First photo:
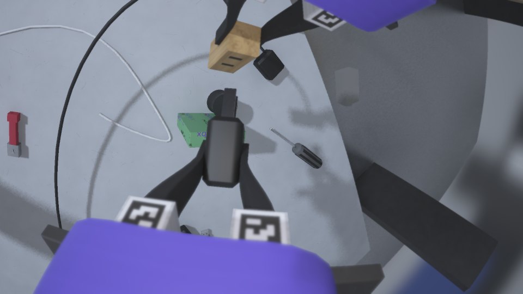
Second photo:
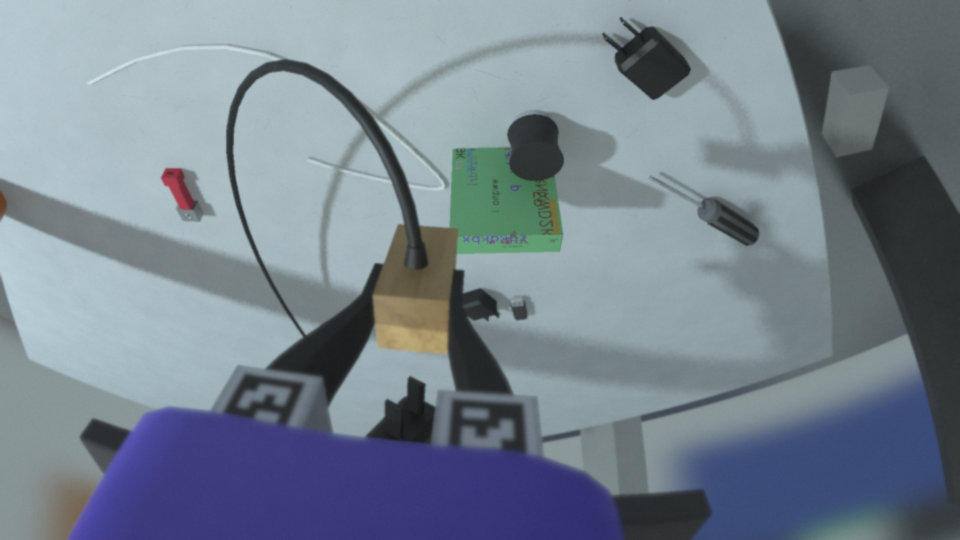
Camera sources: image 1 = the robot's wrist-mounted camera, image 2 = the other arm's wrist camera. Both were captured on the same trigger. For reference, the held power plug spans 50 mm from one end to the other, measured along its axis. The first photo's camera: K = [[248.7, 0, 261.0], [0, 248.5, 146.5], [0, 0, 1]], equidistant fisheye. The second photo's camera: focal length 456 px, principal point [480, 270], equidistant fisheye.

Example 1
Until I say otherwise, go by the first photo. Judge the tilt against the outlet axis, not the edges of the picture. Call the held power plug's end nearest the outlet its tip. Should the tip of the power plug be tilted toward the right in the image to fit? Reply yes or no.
no
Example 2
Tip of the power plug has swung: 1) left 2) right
2
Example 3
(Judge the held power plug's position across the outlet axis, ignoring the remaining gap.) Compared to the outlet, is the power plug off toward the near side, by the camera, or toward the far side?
Toward the near side, 11.3 mm.
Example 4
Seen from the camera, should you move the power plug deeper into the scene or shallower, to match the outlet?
Deeper
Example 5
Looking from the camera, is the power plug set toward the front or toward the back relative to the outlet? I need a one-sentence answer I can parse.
It is set toward the front.
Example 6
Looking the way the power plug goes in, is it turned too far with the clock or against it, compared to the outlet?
Against it
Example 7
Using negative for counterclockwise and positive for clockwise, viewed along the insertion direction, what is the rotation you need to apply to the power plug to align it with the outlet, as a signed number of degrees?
+27°
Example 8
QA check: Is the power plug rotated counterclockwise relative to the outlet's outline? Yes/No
Yes
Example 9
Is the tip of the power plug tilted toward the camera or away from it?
away
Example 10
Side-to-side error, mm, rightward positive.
1.7 mm
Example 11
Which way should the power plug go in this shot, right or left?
It should go left.
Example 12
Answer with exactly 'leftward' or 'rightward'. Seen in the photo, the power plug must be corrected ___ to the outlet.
leftward
